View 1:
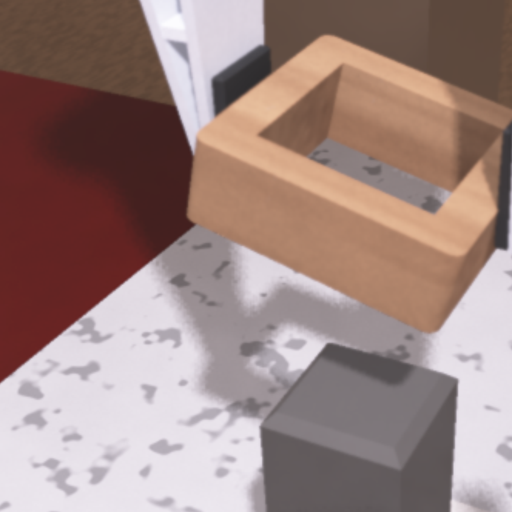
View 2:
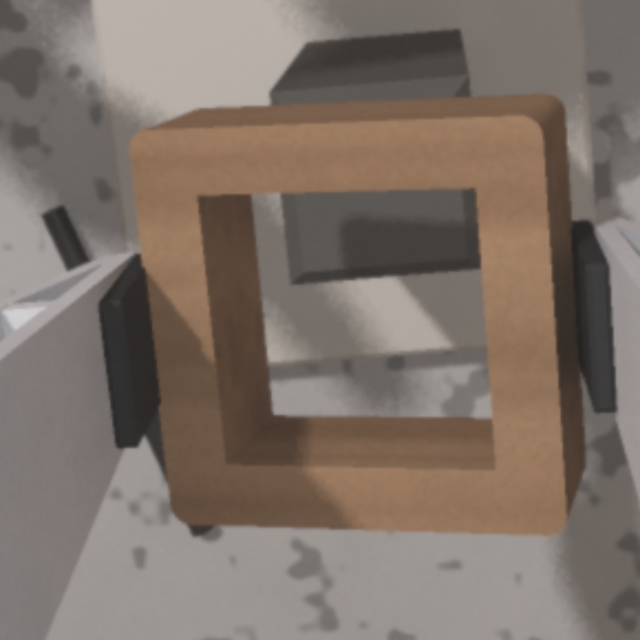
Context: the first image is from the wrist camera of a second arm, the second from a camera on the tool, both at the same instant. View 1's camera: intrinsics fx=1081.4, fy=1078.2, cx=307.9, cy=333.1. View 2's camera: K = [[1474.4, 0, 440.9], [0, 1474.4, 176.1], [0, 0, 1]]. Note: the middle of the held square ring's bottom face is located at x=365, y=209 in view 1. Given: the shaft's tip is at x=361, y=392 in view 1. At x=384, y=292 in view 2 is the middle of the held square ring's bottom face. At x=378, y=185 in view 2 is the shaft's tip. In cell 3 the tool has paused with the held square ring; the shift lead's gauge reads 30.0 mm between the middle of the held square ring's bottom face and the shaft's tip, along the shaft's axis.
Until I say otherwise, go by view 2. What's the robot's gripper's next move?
Tilt the held square ring's tail end 13.7 degrees right, pivoting on its leading end. Shift the held square ring 2 mm left and 5 mm up in the image. Then slide it straight on.
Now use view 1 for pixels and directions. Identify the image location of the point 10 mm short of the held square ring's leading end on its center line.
x=380, y=152
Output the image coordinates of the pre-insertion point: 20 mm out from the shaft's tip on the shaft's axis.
x=360, y=285
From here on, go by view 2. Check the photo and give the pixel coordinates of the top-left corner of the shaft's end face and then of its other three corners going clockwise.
x=286, y=110, x=454, y=95, x=467, y=258, x=303, y=272
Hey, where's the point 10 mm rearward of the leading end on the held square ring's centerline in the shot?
x=355, y=321
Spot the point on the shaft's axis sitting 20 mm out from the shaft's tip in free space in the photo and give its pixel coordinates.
x=371, y=224
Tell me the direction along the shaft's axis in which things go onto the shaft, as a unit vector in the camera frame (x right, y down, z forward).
[-0.01, -0.20, 0.98]
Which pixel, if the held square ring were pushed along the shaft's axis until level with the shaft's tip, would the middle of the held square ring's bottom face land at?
x=392, y=222
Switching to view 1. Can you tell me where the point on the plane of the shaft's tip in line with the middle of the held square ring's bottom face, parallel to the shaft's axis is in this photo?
x=366, y=373
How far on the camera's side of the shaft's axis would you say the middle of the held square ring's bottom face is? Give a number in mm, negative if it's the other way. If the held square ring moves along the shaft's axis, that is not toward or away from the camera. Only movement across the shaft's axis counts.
-5
